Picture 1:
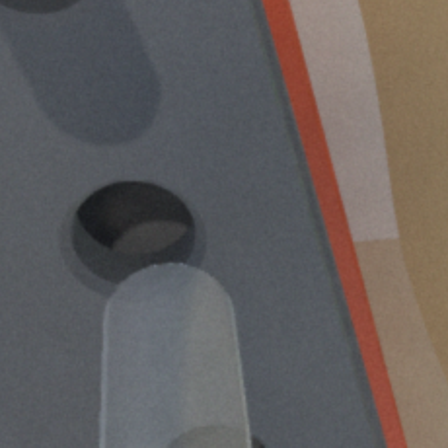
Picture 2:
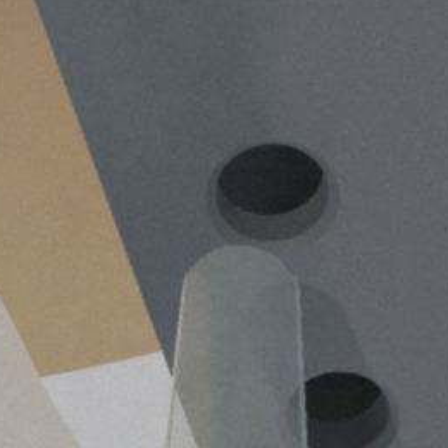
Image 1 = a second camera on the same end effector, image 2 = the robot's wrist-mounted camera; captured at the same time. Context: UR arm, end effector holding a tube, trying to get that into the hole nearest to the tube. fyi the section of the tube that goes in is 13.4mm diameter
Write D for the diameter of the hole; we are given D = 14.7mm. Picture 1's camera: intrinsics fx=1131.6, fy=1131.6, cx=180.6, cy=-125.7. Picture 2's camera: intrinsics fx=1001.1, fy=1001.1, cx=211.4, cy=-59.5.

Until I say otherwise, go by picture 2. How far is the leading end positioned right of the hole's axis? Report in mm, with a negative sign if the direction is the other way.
-4.5
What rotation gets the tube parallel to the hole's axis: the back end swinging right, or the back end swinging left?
right
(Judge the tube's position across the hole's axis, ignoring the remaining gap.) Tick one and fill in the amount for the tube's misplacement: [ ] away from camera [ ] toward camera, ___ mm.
Away from camera, 1.9 mm
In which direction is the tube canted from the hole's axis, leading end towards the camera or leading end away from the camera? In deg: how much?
towards, 1°
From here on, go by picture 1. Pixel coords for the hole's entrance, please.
(132, 241)
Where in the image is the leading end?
(168, 312)
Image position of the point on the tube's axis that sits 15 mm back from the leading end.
(174, 423)
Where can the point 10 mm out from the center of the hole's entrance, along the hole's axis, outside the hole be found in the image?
(128, 299)
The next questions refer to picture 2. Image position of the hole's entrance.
(272, 199)
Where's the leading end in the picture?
(241, 288)
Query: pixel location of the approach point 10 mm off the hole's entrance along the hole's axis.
(277, 247)
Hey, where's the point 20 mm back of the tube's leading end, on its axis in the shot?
(236, 429)
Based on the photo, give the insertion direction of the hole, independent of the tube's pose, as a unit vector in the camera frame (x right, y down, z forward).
[0.00, -0.33, 0.94]
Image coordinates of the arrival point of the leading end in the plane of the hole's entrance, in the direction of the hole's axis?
(238, 213)
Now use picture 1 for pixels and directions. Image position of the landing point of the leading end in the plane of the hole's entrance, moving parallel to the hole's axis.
(170, 224)
